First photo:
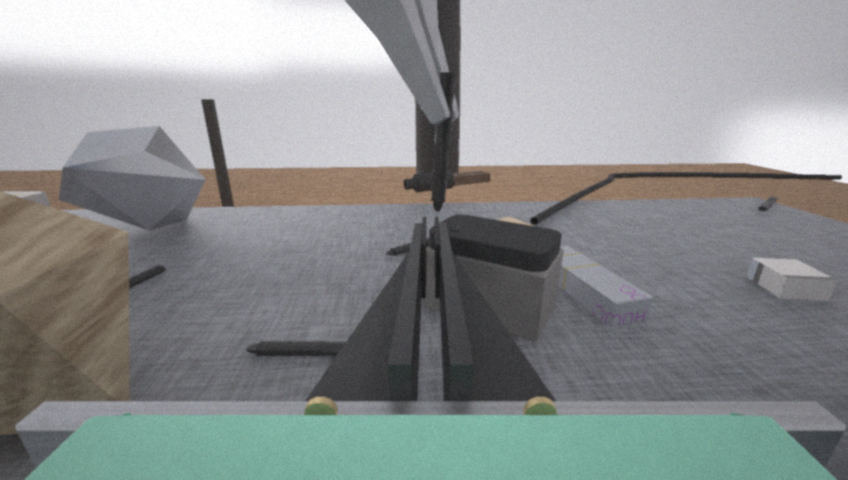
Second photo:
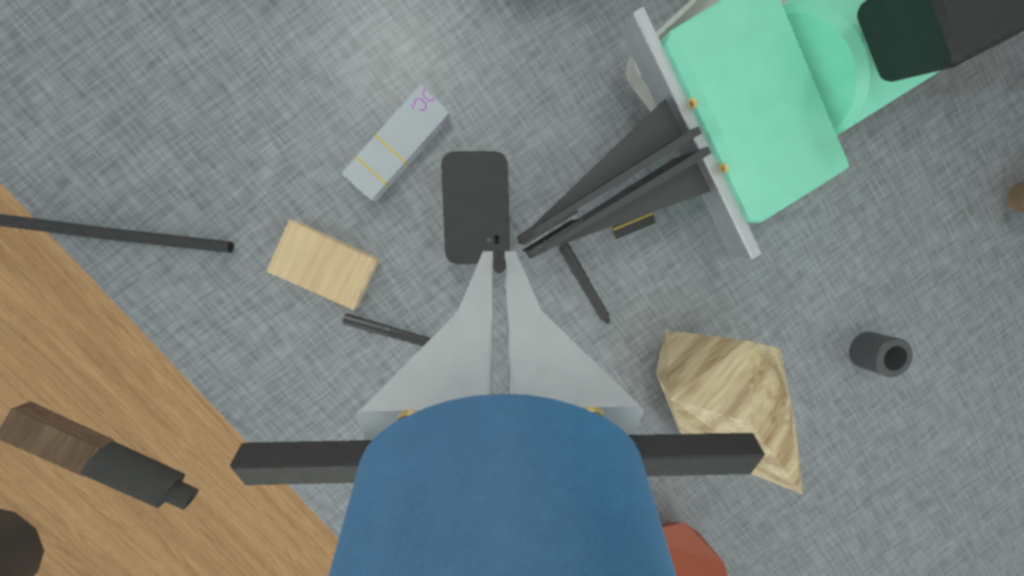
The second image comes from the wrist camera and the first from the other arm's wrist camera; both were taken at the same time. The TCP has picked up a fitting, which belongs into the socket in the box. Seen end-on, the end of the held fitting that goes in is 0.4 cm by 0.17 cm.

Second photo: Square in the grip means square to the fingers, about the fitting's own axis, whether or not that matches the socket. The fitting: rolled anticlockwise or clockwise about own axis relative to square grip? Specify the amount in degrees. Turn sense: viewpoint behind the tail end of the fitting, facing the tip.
Can't tell exactly from this view: somewhere between 7° clockwise and 23° anticlockwise. I'd look again from closer, or from another side.
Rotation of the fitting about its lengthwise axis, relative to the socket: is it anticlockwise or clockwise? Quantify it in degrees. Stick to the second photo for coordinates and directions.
Can't tell exactly from this view: somewhere between 9° clockwise and 20° anticlockwise. A closer look or another angle would help.
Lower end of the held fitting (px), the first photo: (437, 211)
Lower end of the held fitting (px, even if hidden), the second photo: (499, 257)
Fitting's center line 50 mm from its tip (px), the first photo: (446, 89)
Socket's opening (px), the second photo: (496, 239)
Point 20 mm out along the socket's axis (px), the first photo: (455, 186)
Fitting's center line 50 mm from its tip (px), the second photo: (499, 262)
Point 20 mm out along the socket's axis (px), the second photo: (500, 240)
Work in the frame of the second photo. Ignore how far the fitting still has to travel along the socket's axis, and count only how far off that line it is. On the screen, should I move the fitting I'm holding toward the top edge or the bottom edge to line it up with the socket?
top
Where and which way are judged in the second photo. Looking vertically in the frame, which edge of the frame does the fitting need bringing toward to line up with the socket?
The top edge
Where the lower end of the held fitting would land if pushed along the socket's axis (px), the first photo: (437, 228)
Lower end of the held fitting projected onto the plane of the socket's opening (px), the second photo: (497, 256)
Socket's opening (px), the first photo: (454, 231)
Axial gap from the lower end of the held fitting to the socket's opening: 7.8 mm
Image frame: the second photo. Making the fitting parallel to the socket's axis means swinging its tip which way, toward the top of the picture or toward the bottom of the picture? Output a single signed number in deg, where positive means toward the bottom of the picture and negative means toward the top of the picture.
-1
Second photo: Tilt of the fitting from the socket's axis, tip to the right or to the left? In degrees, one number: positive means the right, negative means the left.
4
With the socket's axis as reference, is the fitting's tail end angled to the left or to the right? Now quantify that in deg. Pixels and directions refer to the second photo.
Left, 4°
